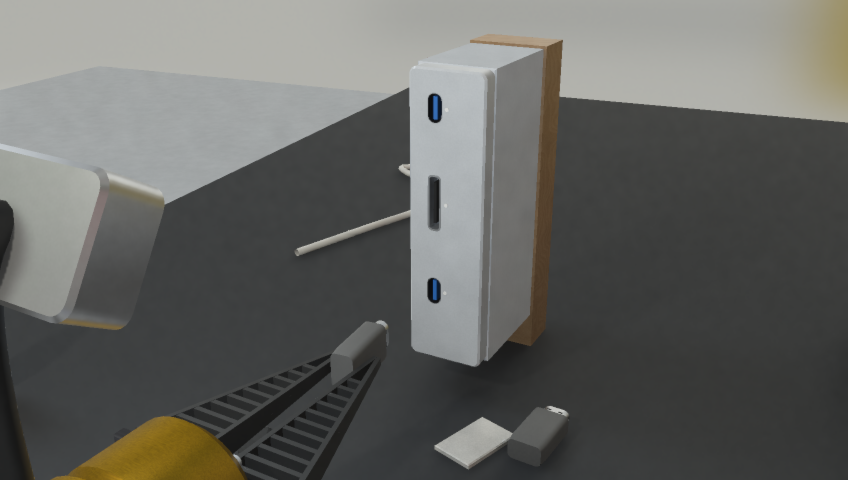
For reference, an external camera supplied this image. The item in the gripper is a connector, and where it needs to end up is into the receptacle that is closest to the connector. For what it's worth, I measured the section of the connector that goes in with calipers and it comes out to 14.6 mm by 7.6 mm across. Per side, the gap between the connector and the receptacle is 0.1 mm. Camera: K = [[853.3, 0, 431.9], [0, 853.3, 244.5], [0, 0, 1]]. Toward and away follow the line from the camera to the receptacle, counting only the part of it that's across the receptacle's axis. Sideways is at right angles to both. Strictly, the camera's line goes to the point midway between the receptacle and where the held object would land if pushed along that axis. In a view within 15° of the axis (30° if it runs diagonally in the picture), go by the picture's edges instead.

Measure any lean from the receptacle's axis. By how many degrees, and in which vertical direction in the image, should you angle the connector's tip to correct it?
2.8° down
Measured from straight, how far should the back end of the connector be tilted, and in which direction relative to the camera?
3.0°, away from the camera
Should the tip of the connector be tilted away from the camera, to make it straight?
No
